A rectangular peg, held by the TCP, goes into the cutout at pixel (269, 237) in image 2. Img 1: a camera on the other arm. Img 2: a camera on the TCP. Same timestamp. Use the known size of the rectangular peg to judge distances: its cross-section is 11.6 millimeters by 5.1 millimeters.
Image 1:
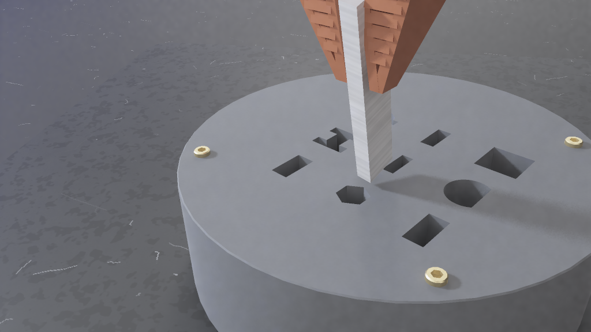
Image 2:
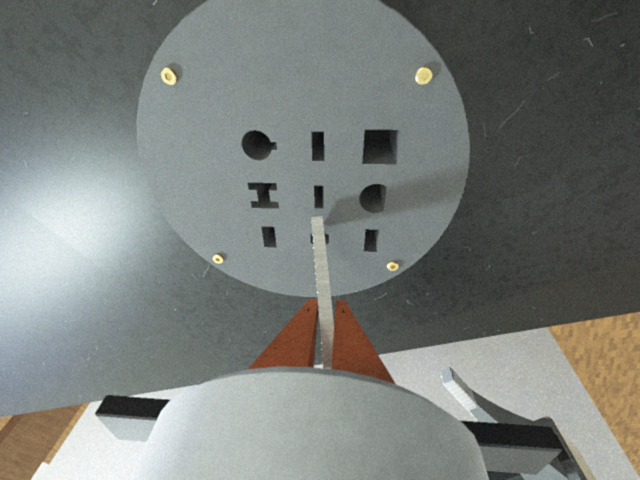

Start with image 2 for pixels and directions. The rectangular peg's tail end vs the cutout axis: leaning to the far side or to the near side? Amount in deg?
17 degrees to the far side

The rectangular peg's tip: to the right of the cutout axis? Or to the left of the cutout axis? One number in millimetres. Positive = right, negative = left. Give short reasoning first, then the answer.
Tip at (317, 224), cutout at (269, 237)
Gap along the axis ≈ 4.2 mm
Pushed straight in, it lands at (318, 219)
Its miss has a component of 42.6 px right
Scale that way ≈ 2.01 px/mm
Offset = 42.6 / 2.01 = 21.2 mm
Answer: 21.2

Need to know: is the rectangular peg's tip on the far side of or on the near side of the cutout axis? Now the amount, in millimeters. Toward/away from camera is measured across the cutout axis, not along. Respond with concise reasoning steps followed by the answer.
Image 2: tip at (317, 224), cutout at (269, 237)
Image 1: tip at (375, 167), cutout at (292, 165)
Let g be the gap along the axis, d the offset away from image 2's camera, and s the offset to the right in image 2
s ≈ 21.2 mm
In image 2 it looks -13.3 mm out along the axis: 0.62 g + 0.78 d - 0.08 s = -13.3
In image 1 it looks -1.6 mm out along the axis: 0.85 g - 0.25 d - 0.46 s = -1.6
Solving: g = 4.2 mm, d = -18.2 mm
Answer: 18.2 mm to the near side

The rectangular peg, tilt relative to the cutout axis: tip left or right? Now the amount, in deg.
14 degrees left
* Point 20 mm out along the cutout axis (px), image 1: (290, 112)
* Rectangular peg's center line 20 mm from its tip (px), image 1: (372, 125)
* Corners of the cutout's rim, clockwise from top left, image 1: (271, 170), (298, 154), (313, 161), (286, 177)
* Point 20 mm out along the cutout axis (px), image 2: (260, 262)
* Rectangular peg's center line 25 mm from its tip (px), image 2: (321, 270)
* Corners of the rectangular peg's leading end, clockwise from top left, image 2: (311, 217), (322, 216), (322, 231), (312, 231)
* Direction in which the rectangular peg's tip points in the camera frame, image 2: [-0.08, -0.83, 0.56]
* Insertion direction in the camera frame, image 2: [0.08, -0.59, 0.80]
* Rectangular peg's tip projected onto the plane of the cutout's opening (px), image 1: (374, 178)
